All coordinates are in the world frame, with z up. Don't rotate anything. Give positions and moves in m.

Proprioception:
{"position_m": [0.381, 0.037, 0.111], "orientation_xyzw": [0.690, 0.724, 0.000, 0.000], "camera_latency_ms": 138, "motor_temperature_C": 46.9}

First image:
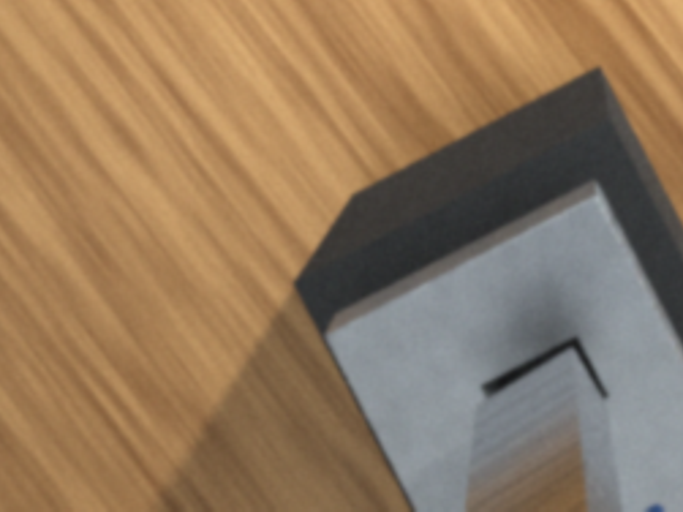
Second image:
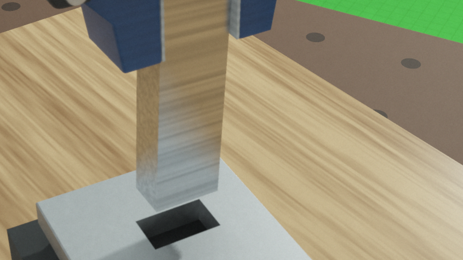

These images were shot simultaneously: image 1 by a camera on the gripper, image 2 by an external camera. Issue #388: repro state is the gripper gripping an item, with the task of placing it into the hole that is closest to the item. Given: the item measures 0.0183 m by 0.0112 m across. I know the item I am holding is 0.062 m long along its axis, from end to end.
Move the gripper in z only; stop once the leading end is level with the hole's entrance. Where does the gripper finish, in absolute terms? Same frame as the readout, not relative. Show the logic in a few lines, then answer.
Now at [0.381, 0.037, 0.111]
Move by [0.000, 0.000, -0.008]
x: 0.381 + 0.000 = 0.381
y: 0.037 + 0.000 = 0.037
z: 0.111 - 0.008 = 0.103
So: [0.381, 0.037, 0.103]
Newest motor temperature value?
46.9 C
